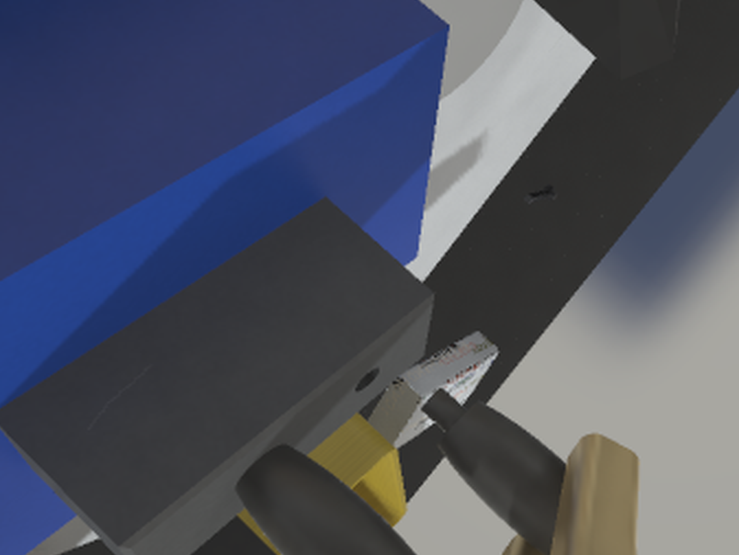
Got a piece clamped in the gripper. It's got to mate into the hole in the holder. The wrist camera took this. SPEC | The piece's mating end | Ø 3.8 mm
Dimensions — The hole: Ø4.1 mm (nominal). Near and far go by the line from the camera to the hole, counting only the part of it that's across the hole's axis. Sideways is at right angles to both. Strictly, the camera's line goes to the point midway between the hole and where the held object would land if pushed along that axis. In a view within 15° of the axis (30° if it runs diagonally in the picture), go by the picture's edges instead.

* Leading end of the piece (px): [431, 398]
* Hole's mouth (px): [367, 379]
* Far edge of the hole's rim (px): [371, 382]
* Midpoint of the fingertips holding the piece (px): [570, 503]
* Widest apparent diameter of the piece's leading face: 31 px
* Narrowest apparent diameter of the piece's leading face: 3 px
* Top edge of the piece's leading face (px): [441, 387]
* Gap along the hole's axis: 8.3 mm
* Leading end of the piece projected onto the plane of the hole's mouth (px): [384, 355]
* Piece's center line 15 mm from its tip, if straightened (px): [518, 478]
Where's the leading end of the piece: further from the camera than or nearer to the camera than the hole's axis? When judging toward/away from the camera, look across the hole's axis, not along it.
Nearer
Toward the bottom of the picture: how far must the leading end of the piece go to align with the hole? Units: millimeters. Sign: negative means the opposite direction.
3.6
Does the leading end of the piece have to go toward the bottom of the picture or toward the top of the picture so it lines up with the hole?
Down
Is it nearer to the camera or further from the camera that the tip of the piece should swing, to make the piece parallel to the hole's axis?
Further
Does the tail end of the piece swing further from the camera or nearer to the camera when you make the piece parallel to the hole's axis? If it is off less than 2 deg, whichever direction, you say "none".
Nearer
